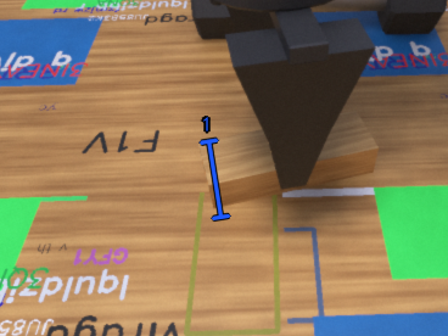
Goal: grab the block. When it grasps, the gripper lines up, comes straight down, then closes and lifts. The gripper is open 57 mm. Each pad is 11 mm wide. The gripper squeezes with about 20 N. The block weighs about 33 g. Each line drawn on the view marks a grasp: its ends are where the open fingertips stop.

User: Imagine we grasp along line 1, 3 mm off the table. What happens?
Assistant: It's held firmly, and lifts cleanly.
